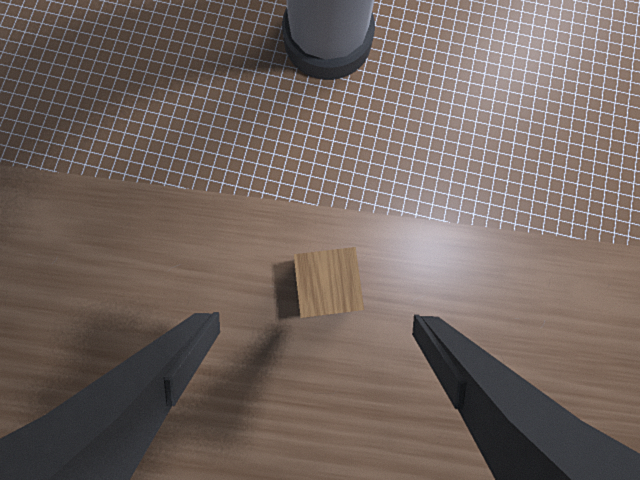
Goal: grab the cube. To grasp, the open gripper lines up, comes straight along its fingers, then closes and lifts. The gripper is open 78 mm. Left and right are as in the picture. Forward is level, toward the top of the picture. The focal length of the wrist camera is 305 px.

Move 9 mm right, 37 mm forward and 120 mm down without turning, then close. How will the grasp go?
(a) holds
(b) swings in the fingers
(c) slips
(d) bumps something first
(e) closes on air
a
